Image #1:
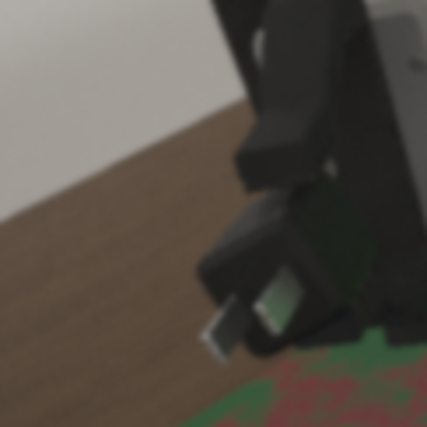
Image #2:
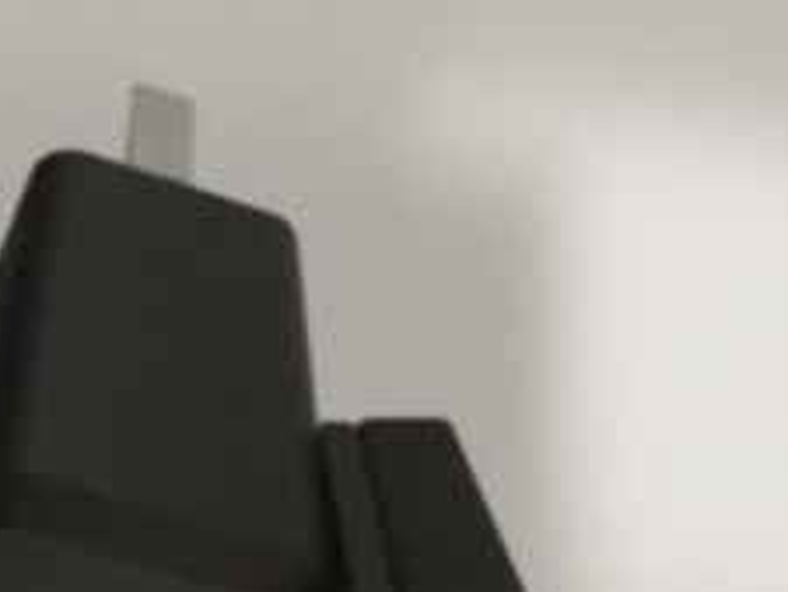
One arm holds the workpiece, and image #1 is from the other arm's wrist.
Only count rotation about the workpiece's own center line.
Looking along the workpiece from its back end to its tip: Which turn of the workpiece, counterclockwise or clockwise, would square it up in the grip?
counterclockwise
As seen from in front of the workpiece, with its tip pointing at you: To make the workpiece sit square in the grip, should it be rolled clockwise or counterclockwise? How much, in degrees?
clockwise, 19°
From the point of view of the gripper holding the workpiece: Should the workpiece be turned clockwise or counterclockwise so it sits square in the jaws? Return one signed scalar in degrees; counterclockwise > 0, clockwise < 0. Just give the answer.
+19
